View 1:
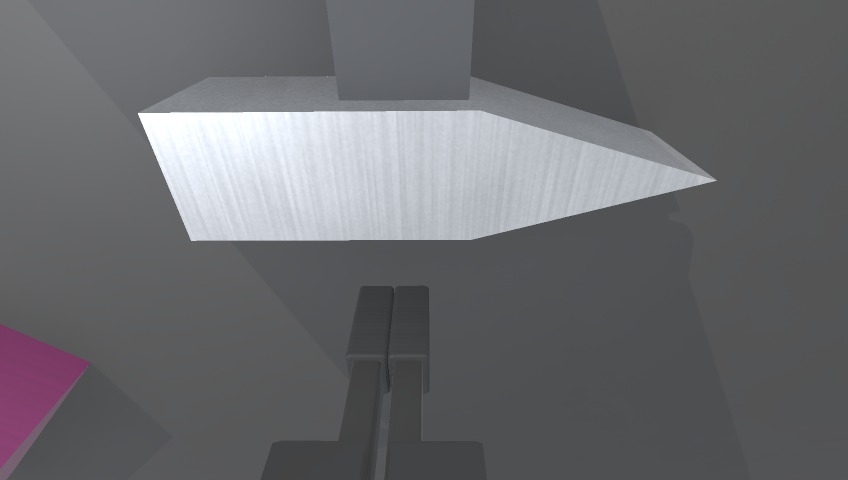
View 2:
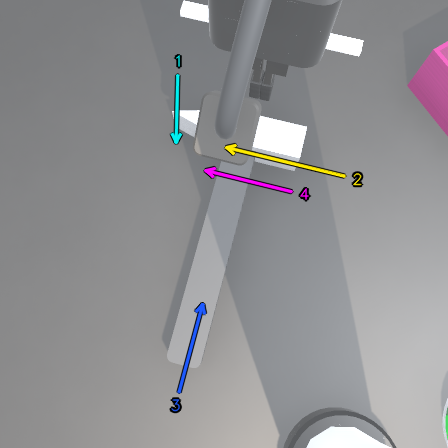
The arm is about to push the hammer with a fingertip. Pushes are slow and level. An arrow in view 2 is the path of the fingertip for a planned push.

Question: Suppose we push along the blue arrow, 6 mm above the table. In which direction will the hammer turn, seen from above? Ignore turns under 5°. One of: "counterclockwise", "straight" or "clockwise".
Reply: straight
